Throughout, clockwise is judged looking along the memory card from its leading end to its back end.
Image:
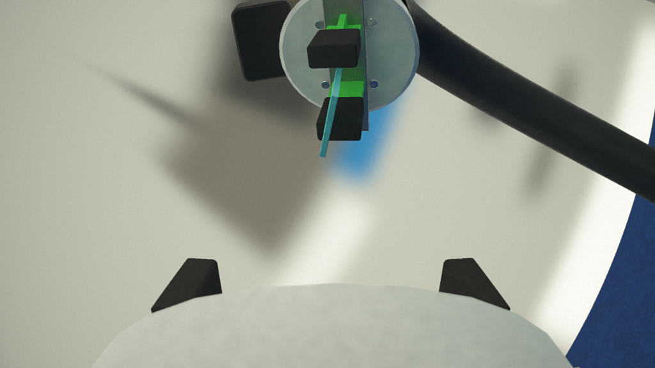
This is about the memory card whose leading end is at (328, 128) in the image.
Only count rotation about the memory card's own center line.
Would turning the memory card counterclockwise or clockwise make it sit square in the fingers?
counterclockwise
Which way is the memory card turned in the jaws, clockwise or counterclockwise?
clockwise
